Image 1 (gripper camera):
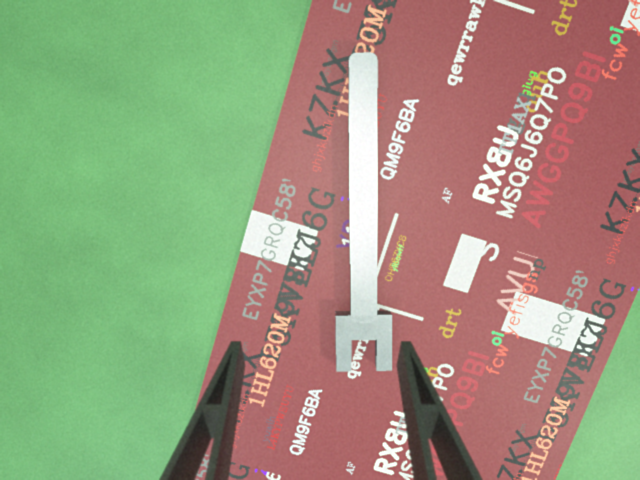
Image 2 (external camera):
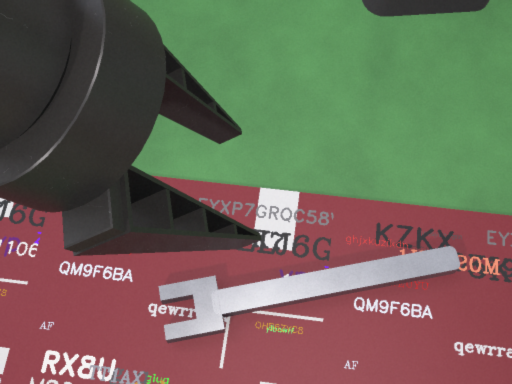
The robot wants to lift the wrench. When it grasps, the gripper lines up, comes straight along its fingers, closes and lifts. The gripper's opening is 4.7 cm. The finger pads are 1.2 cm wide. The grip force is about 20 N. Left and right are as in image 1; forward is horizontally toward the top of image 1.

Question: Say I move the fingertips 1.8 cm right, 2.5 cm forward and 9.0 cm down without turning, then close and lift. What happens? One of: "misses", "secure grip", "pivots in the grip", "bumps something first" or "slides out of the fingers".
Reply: secure grip
